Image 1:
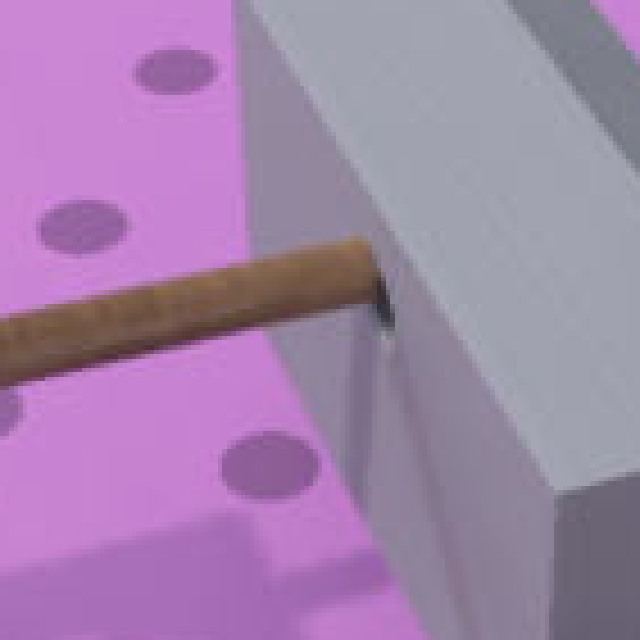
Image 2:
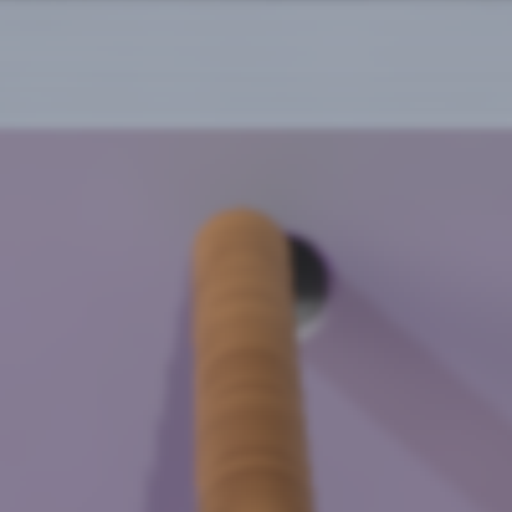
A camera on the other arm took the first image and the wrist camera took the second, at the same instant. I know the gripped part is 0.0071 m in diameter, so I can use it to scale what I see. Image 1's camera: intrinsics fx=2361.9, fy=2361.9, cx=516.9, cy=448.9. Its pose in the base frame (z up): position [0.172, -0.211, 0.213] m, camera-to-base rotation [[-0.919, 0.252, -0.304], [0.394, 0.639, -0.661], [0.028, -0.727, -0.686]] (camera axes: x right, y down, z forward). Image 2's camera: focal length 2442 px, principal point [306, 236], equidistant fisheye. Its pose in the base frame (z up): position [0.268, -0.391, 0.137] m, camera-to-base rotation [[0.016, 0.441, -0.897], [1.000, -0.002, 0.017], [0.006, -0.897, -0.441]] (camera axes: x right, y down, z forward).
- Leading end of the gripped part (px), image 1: [367, 268]
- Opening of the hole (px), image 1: [379, 306]
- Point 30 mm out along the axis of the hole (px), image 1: [100, 376]
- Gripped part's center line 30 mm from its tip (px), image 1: [89, 332]
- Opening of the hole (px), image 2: [274, 288]
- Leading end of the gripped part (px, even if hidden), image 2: [240, 250]
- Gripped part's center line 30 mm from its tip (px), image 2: [252, 445]
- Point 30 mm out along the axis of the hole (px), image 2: [277, 505]
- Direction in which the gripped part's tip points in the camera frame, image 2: [-0.05, -0.40, 0.91]
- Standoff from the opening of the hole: 0.0003 m
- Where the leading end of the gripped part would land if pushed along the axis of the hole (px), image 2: [240, 248]
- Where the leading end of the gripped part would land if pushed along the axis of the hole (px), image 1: [370, 267]
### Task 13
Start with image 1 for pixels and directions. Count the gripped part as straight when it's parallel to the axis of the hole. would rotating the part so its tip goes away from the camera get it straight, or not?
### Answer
no
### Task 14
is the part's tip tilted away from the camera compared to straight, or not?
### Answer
yes
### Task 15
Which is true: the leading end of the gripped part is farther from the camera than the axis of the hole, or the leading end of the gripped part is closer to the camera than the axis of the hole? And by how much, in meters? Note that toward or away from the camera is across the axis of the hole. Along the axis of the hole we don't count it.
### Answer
Closer, 0.0003 m
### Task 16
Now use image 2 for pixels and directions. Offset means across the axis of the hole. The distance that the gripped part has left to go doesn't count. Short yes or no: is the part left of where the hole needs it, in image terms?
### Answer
Yes
